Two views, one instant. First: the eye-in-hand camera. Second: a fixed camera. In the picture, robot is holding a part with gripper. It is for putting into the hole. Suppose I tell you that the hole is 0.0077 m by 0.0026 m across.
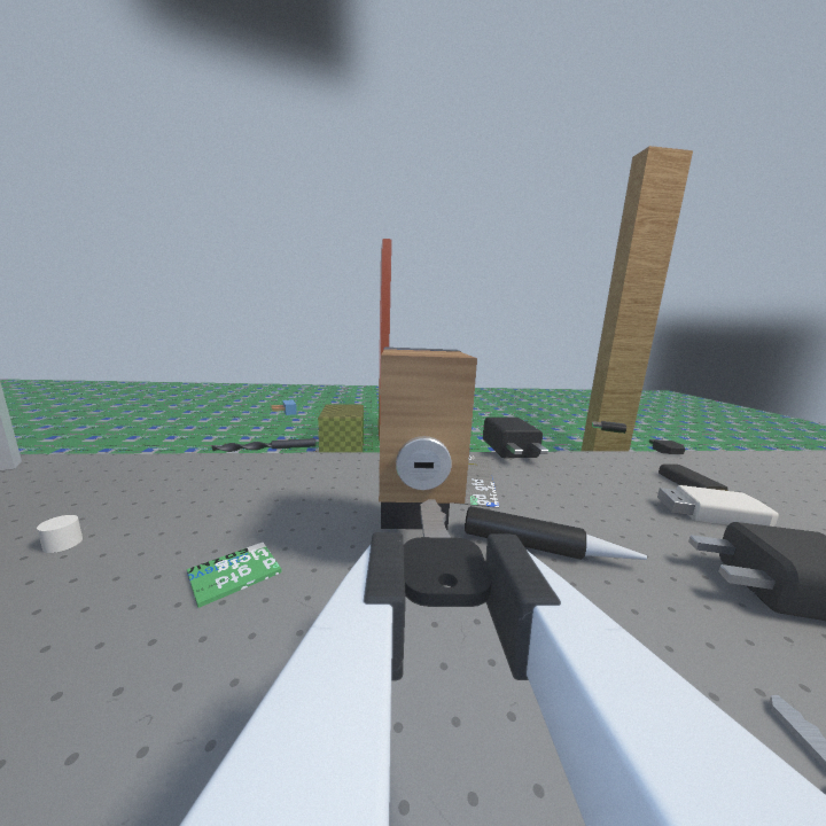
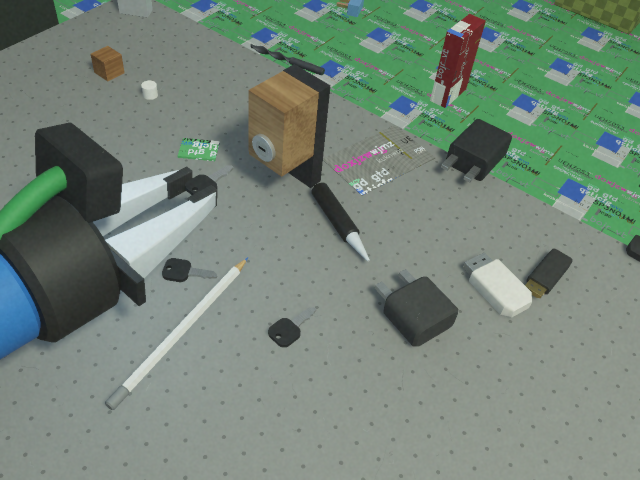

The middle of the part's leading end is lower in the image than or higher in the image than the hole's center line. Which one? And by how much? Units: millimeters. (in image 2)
0 mm

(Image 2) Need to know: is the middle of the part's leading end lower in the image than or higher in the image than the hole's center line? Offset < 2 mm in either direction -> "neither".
neither

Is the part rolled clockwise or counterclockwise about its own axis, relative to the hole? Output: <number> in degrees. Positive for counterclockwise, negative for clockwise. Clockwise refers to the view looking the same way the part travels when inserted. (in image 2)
0

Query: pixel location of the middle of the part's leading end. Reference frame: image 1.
(431, 502)

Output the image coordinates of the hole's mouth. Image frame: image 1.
(424, 465)

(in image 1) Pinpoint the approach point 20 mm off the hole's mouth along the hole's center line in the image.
(428, 488)

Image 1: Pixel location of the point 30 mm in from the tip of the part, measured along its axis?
(444, 569)

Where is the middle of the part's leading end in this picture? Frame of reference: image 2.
(232, 167)

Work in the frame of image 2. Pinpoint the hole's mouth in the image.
(262, 148)

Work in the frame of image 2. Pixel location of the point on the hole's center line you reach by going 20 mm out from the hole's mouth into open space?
(242, 161)

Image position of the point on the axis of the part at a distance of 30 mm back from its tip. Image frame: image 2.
(200, 187)

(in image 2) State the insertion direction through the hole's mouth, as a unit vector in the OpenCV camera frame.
[0.67, -0.52, 0.53]

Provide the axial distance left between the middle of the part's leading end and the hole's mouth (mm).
30 mm

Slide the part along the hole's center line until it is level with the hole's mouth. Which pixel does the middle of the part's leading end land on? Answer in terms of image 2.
(262, 148)

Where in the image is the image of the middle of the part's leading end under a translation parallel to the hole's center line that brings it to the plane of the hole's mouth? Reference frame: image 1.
(424, 465)
